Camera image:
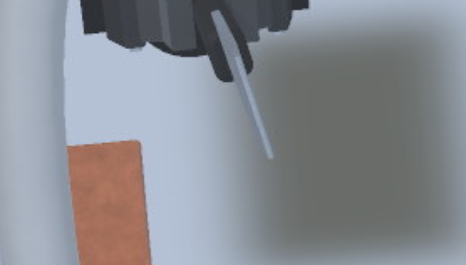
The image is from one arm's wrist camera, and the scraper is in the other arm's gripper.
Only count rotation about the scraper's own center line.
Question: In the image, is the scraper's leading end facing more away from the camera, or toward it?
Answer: toward
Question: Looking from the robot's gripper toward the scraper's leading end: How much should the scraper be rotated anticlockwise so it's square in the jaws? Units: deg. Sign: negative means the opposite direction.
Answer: +13
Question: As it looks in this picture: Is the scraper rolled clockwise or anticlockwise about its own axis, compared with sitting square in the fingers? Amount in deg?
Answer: anticlockwise, 13 deg
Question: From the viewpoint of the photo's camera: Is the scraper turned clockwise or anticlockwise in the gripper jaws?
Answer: anticlockwise
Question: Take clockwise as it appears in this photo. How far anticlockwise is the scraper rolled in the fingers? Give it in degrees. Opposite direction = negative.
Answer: +13
